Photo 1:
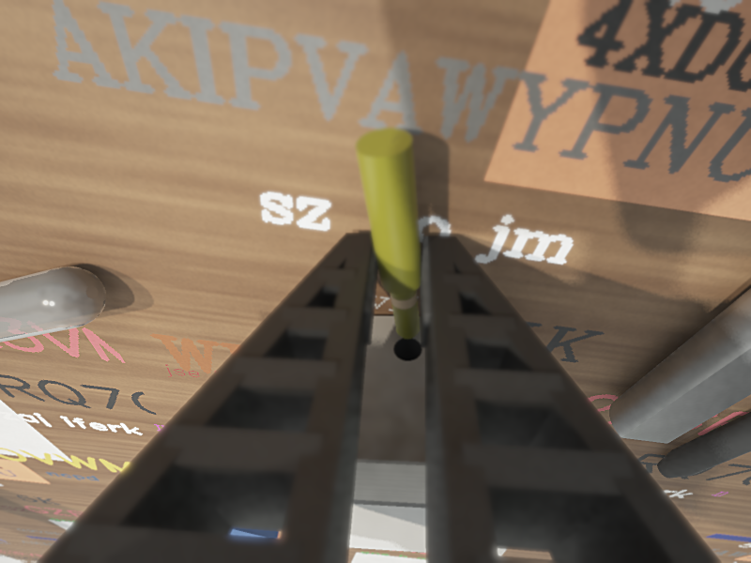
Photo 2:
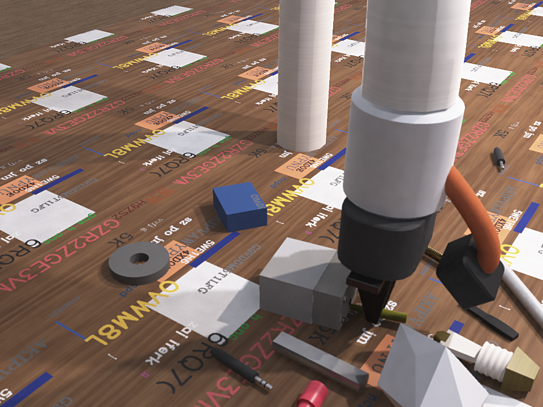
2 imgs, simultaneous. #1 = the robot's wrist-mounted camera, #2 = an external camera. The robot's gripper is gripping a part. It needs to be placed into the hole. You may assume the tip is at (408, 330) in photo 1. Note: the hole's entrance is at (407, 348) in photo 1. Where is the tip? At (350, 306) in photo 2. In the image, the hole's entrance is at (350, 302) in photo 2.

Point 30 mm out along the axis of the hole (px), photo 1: (405, 227)
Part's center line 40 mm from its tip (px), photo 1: (384, 150)
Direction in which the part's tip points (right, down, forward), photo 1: [0.13, 0.67, 0.73]
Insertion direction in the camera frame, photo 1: [0.07, 0.69, 0.72]
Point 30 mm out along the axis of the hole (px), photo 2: (390, 313)
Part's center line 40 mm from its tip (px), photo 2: (405, 318)
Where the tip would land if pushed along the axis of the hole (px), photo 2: (349, 306)
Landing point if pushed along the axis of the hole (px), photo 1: (408, 331)

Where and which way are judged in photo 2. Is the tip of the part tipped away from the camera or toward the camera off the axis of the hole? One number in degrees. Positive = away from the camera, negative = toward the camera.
-2

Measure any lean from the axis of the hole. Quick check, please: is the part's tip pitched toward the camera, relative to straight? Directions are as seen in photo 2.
Yes

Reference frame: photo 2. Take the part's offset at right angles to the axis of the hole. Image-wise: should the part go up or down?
Up

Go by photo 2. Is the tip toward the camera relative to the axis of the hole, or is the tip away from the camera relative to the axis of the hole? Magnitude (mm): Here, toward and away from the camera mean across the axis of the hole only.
Away, 2.7 mm

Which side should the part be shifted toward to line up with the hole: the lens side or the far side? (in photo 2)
the lens side

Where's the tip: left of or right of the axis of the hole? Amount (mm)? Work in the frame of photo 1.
Right, 0.2 mm
